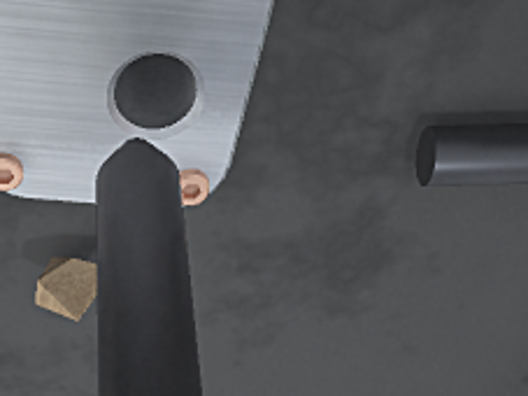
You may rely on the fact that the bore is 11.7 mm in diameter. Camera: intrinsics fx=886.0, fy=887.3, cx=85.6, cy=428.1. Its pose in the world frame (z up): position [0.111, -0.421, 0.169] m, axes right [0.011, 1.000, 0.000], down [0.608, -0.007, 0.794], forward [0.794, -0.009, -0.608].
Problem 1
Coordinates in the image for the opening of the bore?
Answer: [155, 97]
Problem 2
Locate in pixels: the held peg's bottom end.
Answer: [136, 152]
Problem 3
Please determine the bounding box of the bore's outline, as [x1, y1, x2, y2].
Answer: [114, 57, 197, 133]
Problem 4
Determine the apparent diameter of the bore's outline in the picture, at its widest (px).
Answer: 84
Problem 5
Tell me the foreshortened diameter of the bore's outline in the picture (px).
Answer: 74
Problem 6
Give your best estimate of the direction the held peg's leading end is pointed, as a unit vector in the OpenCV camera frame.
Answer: [0.00, -0.79, 0.61]
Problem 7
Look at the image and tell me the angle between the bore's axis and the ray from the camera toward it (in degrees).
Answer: 32
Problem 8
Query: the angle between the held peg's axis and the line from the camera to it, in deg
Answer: 35
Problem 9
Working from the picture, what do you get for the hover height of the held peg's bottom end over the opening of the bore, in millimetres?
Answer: 8
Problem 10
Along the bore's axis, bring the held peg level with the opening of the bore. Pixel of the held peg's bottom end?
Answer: [134, 116]
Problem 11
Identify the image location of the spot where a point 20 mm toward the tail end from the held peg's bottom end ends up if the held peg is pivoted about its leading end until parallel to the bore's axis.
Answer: [141, 250]
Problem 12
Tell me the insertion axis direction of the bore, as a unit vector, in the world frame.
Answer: [0.00, 0.00, -1.00]
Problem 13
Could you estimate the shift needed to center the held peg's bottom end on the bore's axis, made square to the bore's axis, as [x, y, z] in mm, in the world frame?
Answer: [-2.9, 2.9, 0.0]
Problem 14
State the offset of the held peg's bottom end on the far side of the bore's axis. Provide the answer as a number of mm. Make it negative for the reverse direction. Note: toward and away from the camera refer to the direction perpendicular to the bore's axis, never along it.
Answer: +3
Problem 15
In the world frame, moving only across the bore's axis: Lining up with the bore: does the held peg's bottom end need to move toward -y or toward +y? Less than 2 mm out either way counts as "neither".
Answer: +y
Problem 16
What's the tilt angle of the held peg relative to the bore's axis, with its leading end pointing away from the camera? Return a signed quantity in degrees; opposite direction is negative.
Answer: 0
